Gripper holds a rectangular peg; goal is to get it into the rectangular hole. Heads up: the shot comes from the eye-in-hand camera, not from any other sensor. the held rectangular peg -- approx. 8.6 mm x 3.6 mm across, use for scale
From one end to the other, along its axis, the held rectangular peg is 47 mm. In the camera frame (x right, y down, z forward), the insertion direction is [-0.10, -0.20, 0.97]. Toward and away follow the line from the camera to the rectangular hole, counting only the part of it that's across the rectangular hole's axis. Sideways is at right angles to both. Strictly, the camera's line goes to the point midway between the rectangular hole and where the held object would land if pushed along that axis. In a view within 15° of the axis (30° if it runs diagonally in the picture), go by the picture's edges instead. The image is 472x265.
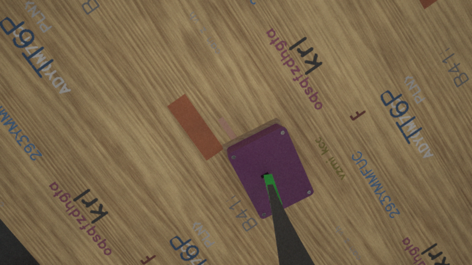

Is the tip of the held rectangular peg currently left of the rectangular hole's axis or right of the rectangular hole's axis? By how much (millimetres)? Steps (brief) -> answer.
Leading end at (267, 176), rectangular hole at (264, 175)
Gap along the axis ≈ 3.8 mm
Pushed straight in, it lands at (267, 174)
Its miss has a component of 2.3 px right
Scale that way ≈ 0.94 px/mm
Offset = 2.3 / 0.94 = 2.4 mm
Answer: Right, 2.4 mm

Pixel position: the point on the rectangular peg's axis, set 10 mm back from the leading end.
(269, 181)

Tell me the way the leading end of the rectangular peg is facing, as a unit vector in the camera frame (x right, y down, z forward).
[0.00, -0.31, 0.95]

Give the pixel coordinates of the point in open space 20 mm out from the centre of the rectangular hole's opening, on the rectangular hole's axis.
(269, 184)

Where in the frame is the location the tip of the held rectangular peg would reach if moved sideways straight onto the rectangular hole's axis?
(265, 176)
